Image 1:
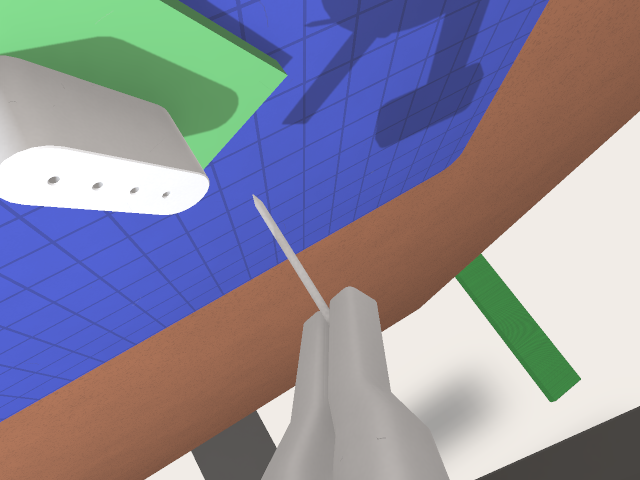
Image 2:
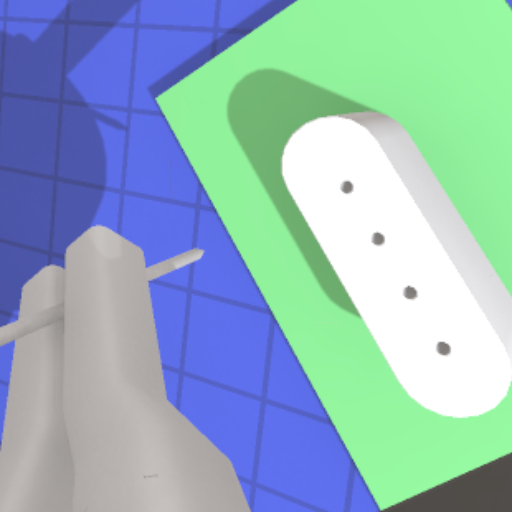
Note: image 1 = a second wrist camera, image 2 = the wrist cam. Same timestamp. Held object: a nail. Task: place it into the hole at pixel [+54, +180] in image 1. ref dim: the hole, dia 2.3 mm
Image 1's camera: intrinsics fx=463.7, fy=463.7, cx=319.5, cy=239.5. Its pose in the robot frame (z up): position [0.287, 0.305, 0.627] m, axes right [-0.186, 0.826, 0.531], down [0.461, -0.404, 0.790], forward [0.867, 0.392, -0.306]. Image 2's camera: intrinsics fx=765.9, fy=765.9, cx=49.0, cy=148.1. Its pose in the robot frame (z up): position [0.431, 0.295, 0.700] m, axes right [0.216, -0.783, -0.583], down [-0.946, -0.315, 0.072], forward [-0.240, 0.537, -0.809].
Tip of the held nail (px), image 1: (253, 194)
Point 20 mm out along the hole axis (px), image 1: (89, 253)
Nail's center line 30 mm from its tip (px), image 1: (314, 293)
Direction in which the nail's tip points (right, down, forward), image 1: [-0.52, -0.80, 0.30]
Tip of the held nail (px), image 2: (203, 251)
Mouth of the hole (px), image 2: (442, 348)
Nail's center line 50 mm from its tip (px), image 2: (42, 319)
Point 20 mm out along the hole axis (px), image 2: (420, 385)
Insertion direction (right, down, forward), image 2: [0.58, -0.07, 0.81]
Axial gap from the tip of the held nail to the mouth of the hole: 19 mm
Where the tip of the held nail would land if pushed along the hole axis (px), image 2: (243, 234)
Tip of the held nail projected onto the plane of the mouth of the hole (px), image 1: (218, 140)
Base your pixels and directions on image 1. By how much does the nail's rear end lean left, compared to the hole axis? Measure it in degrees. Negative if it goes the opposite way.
1
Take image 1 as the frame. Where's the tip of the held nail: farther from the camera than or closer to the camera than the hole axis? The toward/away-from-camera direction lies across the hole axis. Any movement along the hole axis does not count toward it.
Farther
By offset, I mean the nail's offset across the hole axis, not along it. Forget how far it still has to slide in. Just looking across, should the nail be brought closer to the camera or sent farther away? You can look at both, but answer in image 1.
closer
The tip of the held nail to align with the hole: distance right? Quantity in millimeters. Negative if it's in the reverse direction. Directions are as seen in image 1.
-38
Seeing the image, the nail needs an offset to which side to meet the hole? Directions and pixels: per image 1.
The left
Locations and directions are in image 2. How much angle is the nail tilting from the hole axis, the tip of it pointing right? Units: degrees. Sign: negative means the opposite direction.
-1
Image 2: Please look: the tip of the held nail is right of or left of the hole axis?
Left
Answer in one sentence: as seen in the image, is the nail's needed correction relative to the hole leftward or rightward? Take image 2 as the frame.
Its needed correction is rightward.
